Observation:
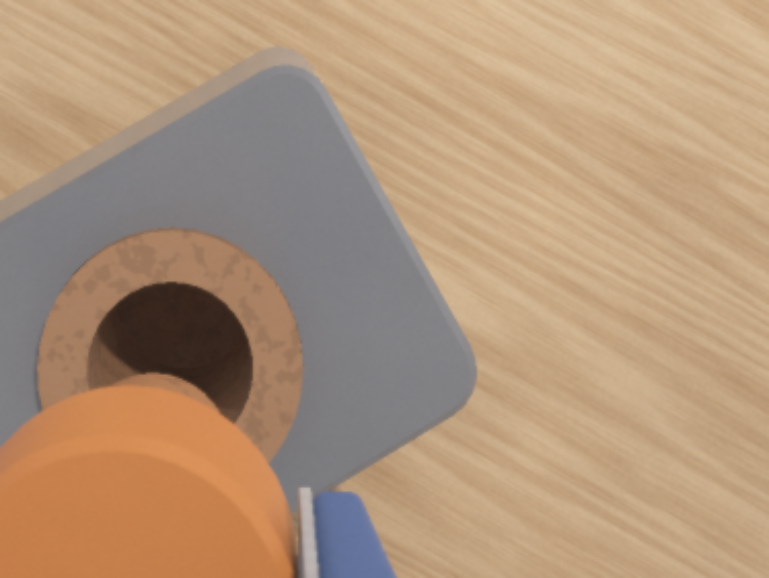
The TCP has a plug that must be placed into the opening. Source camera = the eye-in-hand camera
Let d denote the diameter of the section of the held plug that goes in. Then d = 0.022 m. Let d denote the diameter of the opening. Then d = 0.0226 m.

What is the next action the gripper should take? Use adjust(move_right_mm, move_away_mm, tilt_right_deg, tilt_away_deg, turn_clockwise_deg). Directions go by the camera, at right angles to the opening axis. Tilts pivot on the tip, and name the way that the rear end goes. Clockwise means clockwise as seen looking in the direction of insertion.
adjust(0.0, 0.0, 0, 0, 0)

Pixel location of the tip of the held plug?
[151, 458]

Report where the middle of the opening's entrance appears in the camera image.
[170, 368]

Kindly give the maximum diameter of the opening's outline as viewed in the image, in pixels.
174 px

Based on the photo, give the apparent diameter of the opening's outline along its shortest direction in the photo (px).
165 px

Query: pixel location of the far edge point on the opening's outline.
[152, 454]

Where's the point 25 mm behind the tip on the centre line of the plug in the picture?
[130, 552]

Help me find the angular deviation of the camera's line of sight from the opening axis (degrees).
15.6 degrees

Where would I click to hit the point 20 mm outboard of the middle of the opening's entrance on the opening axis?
[160, 415]

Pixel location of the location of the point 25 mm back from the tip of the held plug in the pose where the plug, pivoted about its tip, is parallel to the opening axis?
[131, 553]

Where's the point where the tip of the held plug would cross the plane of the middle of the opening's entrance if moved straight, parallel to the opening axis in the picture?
[170, 368]
